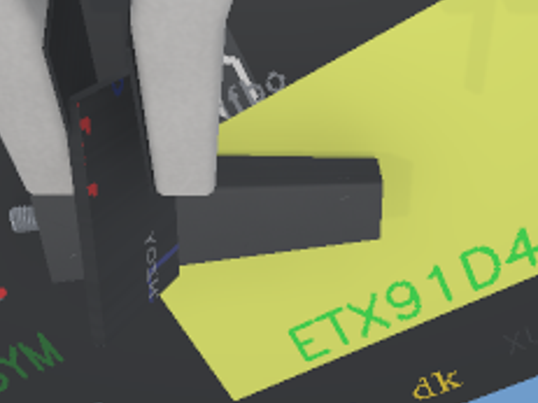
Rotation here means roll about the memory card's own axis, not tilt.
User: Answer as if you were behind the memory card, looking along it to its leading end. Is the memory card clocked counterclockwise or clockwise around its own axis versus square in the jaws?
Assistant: Clockwise
